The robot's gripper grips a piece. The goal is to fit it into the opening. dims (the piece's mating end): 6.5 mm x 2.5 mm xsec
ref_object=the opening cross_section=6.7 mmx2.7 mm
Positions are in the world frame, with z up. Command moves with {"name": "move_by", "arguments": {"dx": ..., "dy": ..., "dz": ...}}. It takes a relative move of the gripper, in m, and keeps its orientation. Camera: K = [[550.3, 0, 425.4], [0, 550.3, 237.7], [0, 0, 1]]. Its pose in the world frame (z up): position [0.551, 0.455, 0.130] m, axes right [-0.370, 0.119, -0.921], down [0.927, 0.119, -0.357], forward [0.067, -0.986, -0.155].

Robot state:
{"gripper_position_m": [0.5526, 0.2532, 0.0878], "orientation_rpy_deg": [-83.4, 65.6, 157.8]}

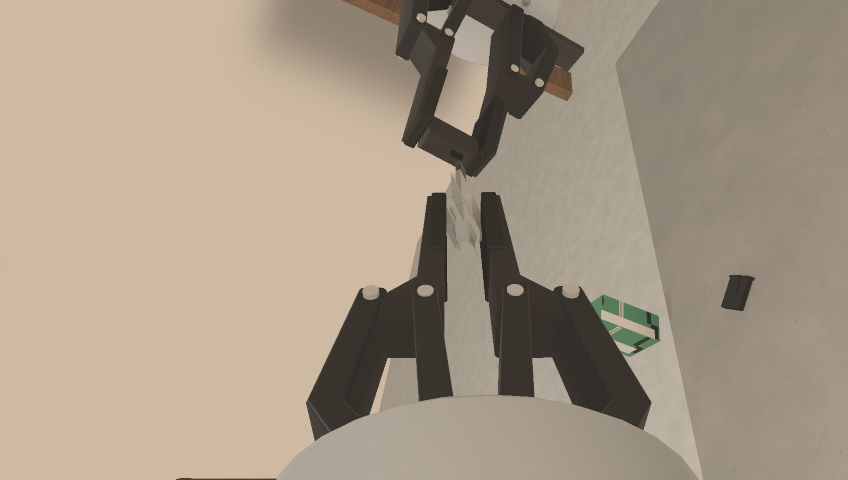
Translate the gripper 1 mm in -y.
{"name": "move_by", "arguments": {"dx": 0.0000, "dy": -0.0010, "dz": 0.0000}}
